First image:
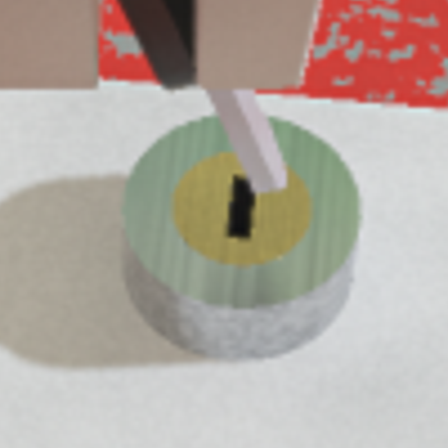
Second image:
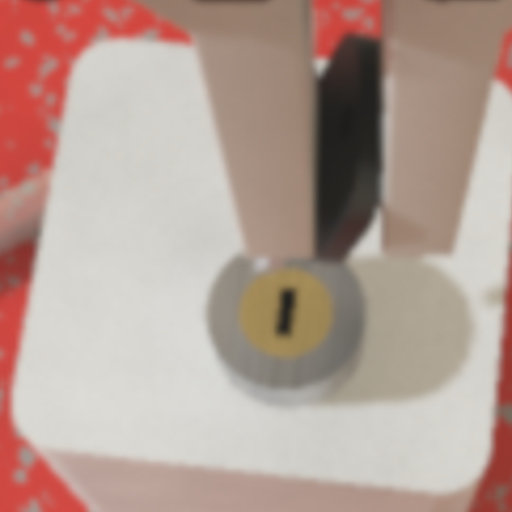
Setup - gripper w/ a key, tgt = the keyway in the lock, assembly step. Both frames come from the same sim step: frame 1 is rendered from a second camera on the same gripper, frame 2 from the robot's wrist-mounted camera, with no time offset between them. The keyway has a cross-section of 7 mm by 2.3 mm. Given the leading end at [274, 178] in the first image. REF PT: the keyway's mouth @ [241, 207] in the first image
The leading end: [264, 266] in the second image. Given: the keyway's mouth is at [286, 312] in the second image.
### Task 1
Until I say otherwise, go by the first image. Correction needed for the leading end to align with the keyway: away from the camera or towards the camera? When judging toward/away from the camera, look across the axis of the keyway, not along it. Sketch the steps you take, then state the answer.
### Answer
The first image: leading end at [274, 178], keyway at [241, 207]
The second image: leading end at [264, 266], keyway at [286, 312]
Let g be the gap along the axis, d the offset away from the first image's camera, and s the offset to the right in the first image
s ≈ 2.7 mm
In the first image it looks 2.6 mm out along the axis: 0.58 g + 0.81 d - 0.01 s = 2.6
In the second image it looks 6.2 mm out along the axis: 0.33 g - 0.92 d + 0.21 s = 6.2
Solving: g = 8.7 mm, d = -3.0 mm
Answer: away

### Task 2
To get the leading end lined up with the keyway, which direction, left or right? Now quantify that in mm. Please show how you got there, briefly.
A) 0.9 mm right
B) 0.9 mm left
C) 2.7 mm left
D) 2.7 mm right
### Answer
Leading end at [274, 178], keyway at [241, 207]
Gap along the axis ≈ 8.8 mm
Pushed straight in, it lands at [269, 236]
Its miss has a component of 30.1 px right
Scale that way ≈ 11.1 px/mm
Offset = 30.1 / 11.1 = 2.7 mm
Answer: C

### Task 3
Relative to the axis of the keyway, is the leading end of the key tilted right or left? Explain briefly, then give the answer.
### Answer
Leading end at [274, 178]
20 mm back along its center line: [210, 38]
If it were straight, that would be at [286, 27]
The difference has a component of 75.4 px left
At about 12.76 px/mm, that's 75.4 / 12.76 = 5.9 mm
Its back end leans asin(5.9 / 20) = 17° that way, so its leading end points right
Answer: right
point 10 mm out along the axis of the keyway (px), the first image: [245, 140]
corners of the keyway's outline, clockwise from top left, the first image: [232, 175], [257, 177], [250, 240], [225, 237]
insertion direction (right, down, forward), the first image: [0.01, 0.54, 0.84]
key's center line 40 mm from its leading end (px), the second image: [357, 128]
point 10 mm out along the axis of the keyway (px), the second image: [282, 286]
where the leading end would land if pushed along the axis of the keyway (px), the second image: [268, 290]
